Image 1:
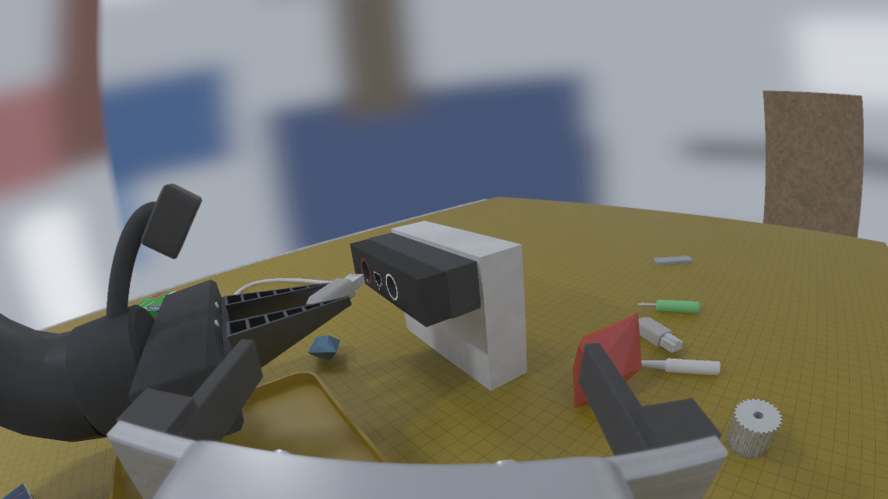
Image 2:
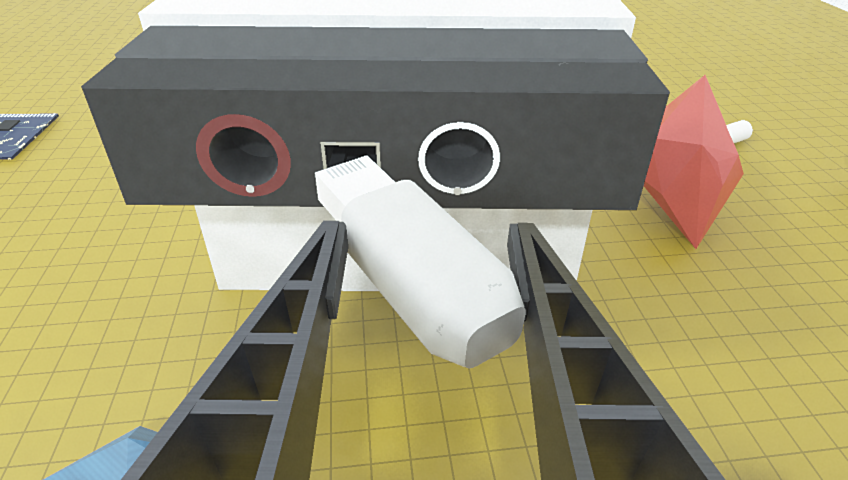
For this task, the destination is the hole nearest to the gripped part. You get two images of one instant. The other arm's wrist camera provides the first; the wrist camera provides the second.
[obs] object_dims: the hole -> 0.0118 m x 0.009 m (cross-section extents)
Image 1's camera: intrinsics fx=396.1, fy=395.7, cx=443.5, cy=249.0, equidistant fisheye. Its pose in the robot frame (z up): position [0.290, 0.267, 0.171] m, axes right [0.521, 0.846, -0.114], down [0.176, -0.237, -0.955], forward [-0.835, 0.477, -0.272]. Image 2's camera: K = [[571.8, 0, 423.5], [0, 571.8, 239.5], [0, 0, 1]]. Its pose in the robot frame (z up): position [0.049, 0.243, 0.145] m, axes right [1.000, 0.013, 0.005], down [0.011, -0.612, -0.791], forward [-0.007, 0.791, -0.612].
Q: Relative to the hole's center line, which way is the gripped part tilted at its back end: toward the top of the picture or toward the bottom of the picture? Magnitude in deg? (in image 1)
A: down, 14°
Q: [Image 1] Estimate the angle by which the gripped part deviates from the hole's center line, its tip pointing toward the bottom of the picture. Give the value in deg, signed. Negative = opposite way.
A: -14
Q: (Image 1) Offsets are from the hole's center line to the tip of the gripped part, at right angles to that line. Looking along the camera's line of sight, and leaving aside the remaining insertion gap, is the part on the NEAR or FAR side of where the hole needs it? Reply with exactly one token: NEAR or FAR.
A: NEAR
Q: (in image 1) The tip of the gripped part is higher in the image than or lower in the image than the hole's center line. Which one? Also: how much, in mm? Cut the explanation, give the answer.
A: higher, 3.9 mm
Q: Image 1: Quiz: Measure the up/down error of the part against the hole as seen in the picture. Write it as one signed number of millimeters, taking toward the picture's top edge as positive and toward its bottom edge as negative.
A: +3.9 mm
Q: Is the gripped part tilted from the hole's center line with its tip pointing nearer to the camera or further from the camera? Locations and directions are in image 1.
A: further
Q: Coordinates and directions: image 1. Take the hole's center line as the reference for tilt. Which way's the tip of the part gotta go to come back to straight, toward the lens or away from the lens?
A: Toward
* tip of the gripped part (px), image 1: (357, 278)
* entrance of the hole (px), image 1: (377, 278)
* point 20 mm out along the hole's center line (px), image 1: (352, 285)
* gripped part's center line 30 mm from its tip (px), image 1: (332, 296)
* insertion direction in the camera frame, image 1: [0.85, -0.24, 0.48]
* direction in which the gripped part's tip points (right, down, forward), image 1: [0.40, -0.35, 0.85]
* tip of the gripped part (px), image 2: (342, 177)
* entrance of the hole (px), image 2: (351, 158)
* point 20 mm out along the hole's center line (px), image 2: (340, 207)
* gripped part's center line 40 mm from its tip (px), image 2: (457, 298)
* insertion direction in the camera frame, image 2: [0.01, -0.61, 0.79]
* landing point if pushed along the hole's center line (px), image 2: (350, 142)
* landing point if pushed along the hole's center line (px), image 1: (376, 272)
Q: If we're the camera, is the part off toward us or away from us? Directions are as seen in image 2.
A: toward us
